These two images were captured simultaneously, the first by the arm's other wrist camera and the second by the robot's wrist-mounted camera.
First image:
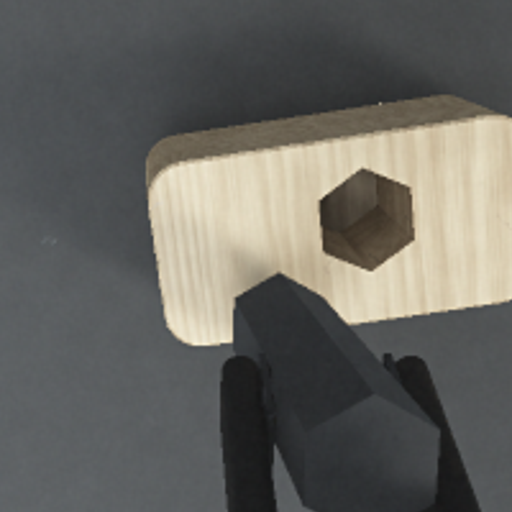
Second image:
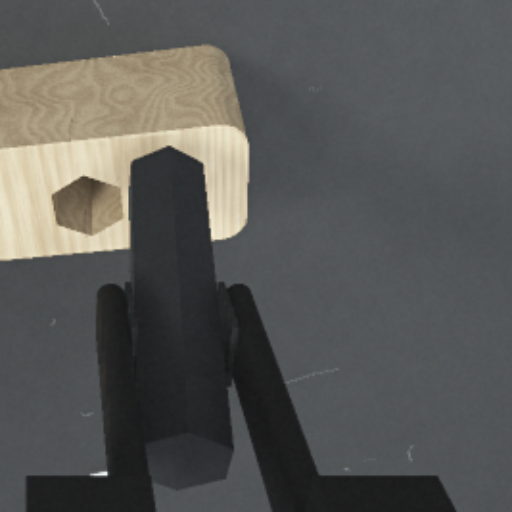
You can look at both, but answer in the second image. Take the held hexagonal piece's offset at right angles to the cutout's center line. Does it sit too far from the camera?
No.
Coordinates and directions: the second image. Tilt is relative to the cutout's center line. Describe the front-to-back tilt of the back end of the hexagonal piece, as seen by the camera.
Leaning away from the camera
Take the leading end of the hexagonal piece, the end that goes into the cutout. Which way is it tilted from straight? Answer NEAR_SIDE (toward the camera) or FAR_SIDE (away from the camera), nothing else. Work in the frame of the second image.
NEAR_SIDE
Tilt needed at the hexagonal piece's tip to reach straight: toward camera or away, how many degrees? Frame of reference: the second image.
Away, 3°
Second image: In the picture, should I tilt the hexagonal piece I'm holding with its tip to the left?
Yes
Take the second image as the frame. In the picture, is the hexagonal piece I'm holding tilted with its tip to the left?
No
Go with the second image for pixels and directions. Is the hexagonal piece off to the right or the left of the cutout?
It's off to the right.
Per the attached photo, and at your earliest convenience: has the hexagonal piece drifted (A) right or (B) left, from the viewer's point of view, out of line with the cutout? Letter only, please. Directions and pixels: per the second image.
A
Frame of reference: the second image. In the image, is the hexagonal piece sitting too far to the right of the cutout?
Yes
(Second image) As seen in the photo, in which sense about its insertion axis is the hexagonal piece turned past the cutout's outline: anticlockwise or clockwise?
clockwise
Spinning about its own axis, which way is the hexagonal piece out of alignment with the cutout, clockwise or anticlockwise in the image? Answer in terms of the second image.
It's out clockwise.
